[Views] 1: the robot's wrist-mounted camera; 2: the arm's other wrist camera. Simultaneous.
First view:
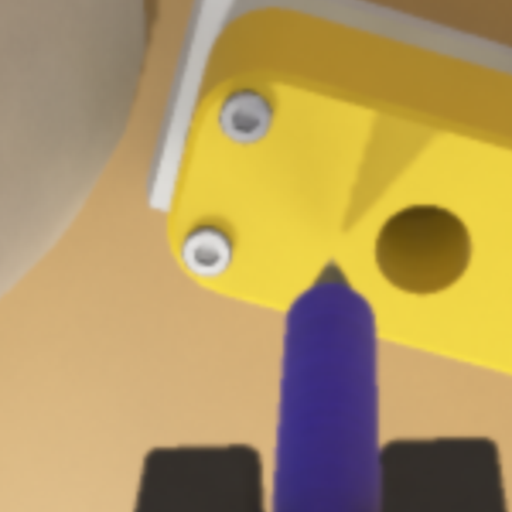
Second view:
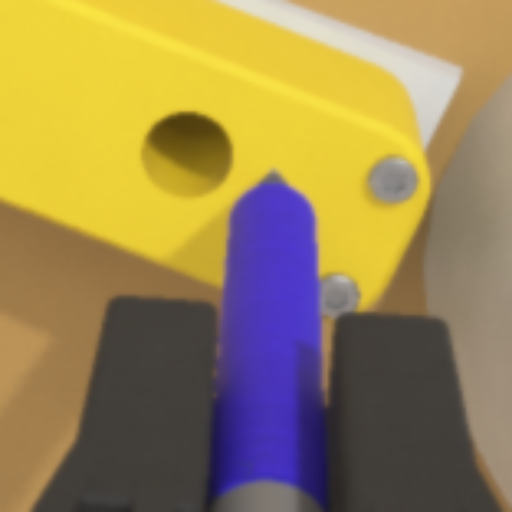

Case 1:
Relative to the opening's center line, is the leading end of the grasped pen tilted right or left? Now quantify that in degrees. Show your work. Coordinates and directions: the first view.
Leading end at (332, 261)
50 mm back along its center line: (326, 486)
If it were straight, that would be at (326, 486)
The difference has a component of 0.0 px left
At about 11.28 px/mm, that's 0.0 / 11.28 = 0.0 mm
Its tail end leans asin(0.0 / 50) = 0° that way
Final answer: 0°

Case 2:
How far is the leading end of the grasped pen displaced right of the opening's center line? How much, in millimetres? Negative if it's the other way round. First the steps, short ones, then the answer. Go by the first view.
Leading end at (332, 261), opening at (423, 250)
Gap along the axis ≈ 3.1 mm
Pushed straight in, it lands at (332, 251)
Its miss has a component of 91.1 px left
Scale that way ≈ 8.76 px/mm
Offset = 91.1 / 8.76 = 10.4 mm
Final answer: -10.4

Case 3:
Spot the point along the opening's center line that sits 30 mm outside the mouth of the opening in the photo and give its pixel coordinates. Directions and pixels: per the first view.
(434, 368)

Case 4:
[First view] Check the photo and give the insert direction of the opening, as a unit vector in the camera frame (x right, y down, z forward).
[0.03, -0.50, 0.86]

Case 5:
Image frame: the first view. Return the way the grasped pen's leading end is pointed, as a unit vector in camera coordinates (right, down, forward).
[0.03, -0.50, 0.86]

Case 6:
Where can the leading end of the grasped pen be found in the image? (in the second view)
(273, 171)

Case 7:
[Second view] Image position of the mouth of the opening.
(187, 155)

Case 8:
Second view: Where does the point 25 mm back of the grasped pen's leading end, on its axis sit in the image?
(271, 253)

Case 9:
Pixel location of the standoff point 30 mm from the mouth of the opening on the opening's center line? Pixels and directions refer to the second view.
(172, 251)

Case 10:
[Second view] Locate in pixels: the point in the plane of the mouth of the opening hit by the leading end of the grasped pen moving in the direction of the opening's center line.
(273, 162)

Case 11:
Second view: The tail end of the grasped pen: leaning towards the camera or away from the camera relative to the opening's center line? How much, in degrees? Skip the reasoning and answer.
0°

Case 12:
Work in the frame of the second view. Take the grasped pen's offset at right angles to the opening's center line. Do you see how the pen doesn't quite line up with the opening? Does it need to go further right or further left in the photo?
It needs to go further left.

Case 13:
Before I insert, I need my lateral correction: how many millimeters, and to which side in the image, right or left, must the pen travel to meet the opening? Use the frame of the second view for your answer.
10.4 mm, left
